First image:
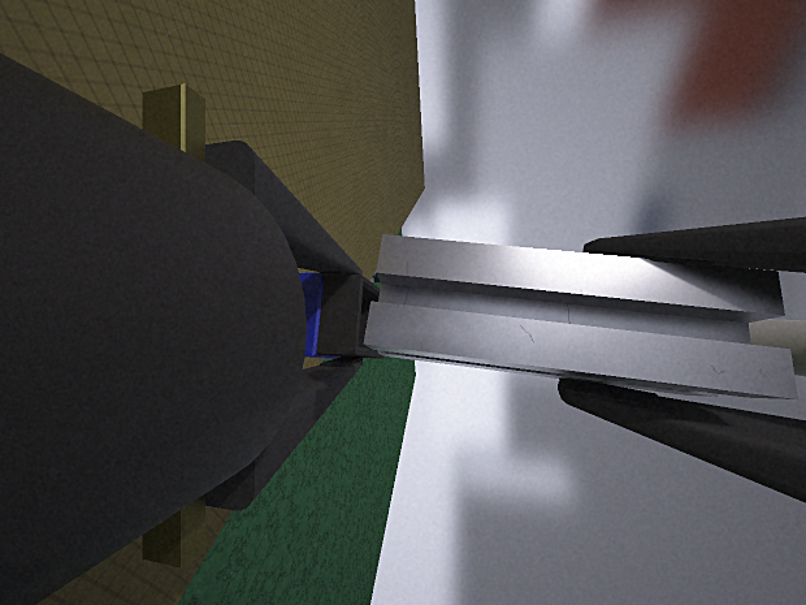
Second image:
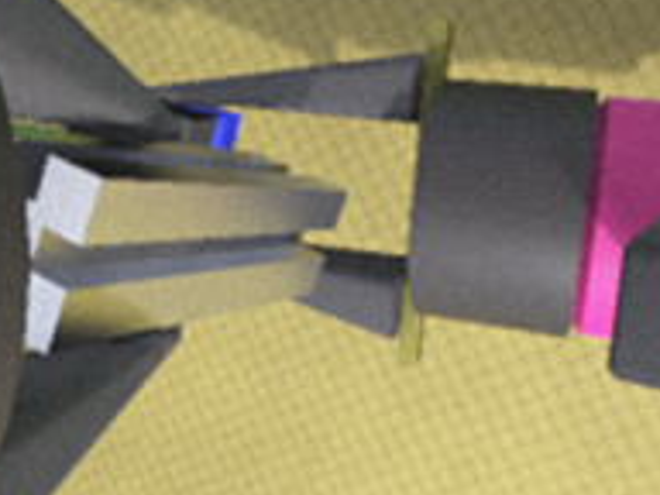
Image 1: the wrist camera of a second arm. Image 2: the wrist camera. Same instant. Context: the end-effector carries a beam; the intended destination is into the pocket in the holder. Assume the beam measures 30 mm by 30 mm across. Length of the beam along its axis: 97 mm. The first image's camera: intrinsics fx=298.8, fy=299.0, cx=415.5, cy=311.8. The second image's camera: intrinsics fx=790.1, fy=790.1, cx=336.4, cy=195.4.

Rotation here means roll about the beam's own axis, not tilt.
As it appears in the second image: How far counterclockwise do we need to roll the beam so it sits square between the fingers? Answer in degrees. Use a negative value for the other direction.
23
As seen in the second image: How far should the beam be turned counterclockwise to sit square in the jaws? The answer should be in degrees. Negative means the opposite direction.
23
